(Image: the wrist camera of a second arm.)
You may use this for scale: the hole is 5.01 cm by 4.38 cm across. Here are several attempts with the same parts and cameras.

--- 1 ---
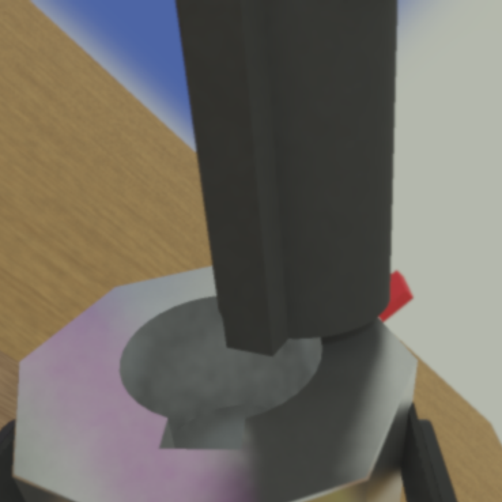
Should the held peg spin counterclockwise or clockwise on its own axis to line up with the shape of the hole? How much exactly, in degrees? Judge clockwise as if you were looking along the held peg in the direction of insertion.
Counterclockwise, 22.4 degrees
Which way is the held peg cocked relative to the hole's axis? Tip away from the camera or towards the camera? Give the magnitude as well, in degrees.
Towards, 7.5 degrees
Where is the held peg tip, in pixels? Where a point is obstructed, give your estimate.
[302, 295]
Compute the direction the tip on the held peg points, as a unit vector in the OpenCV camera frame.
[0.08, 0.88, 0.47]

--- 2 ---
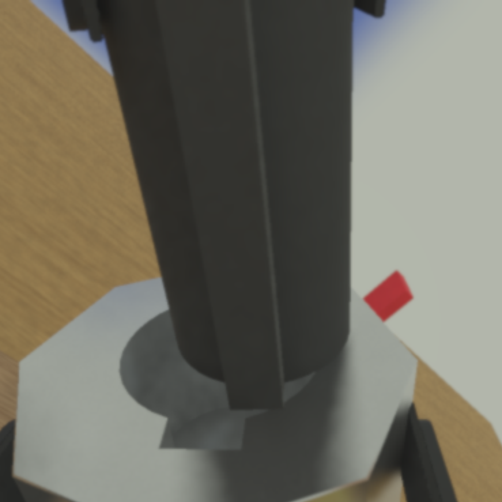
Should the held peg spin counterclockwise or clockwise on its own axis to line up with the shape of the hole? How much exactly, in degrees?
Clockwise, 1.3 degrees
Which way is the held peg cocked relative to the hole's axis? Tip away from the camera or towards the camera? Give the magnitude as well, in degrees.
Away, 1.5 degrees
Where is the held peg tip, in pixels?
[263, 325]
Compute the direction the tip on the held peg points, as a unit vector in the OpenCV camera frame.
[0.08, 0.79, 0.61]

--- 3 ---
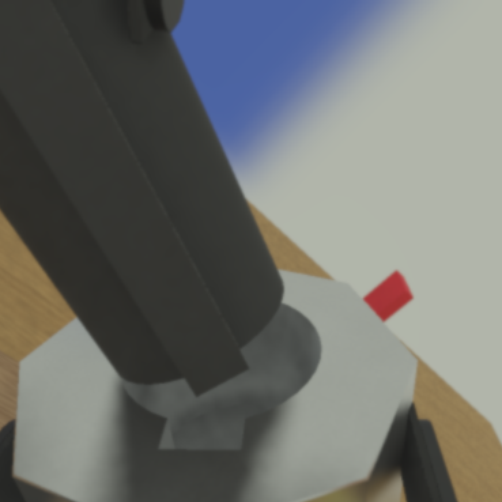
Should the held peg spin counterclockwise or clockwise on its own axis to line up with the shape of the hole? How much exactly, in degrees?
Clockwise, 22.0 degrees
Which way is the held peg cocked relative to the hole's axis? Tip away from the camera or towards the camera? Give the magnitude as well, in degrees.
Towards, 5.8 degrees
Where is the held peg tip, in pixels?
[197, 318]
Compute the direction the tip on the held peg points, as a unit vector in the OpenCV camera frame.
[0.37, 0.77, 0.51]

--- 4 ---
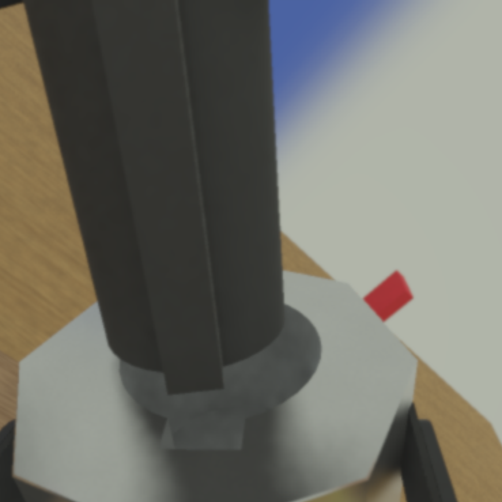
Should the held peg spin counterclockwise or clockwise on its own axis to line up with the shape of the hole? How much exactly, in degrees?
Clockwise, 10.1 degrees
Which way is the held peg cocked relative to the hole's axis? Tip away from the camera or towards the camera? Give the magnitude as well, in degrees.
Towards, 5.2 degrees
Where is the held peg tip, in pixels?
[196, 321]
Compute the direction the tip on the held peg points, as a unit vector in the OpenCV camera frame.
[0.05, 0.86, 0.51]

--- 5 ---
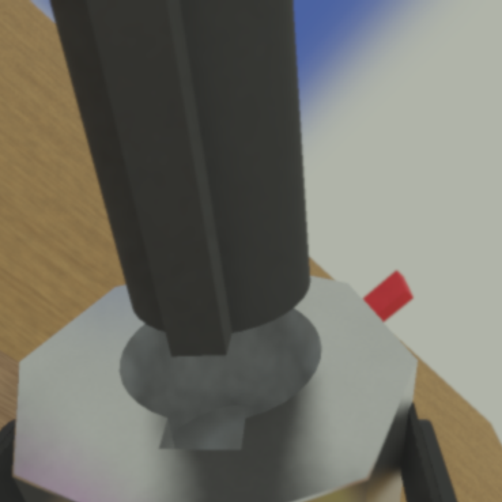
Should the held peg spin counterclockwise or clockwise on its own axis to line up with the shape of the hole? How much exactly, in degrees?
Counterclockwise, 0.8 degrees
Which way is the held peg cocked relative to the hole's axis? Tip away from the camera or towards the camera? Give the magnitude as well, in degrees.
Towards, 3.3 degrees
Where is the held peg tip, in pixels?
[221, 285]
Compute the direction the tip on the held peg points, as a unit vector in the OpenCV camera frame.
[0.09, 0.84, 0.54]

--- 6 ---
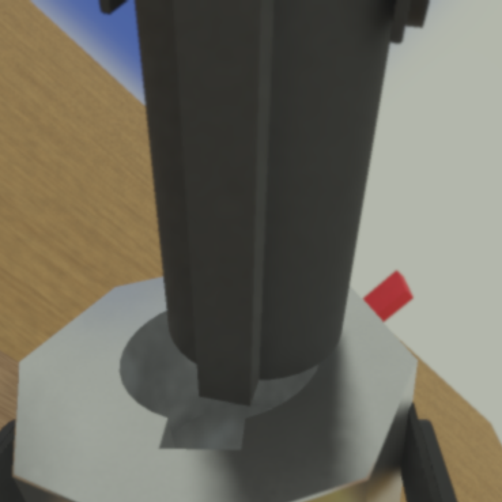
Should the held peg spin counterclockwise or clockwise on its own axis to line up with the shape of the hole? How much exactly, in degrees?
Counterclockwise, 8.7 degrees
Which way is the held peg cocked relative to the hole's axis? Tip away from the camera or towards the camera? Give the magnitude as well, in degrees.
Away, 5.2 degrees
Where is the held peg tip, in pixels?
[255, 317]
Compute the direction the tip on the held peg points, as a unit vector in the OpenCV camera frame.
[-0.05, 0.76, 0.65]

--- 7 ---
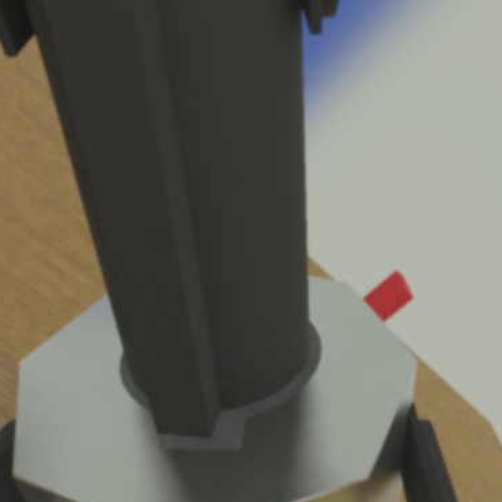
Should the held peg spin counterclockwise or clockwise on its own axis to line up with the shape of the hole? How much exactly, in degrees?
Counterclockwise, 6.4 degrees
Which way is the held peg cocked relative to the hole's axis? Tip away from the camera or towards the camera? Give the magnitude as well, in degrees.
0.0 degrees
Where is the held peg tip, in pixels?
[219, 346]
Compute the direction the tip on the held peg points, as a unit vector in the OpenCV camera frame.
[0.06, 0.81, 0.58]

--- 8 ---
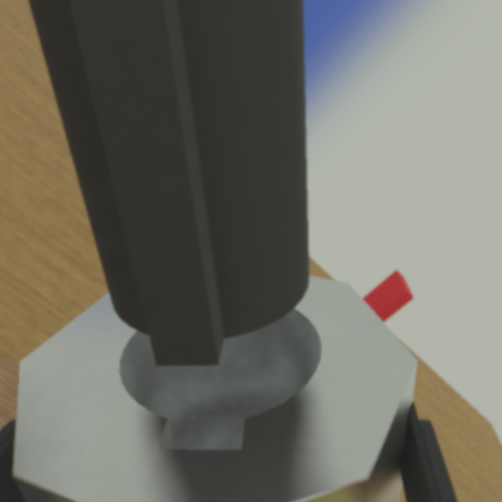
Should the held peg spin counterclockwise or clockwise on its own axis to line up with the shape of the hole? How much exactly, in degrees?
0.0 degrees
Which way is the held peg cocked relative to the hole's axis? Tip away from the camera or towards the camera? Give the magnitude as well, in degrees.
0.0 degrees
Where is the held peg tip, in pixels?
[211, 281]
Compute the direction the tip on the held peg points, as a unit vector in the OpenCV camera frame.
[0.06, 0.81, 0.58]
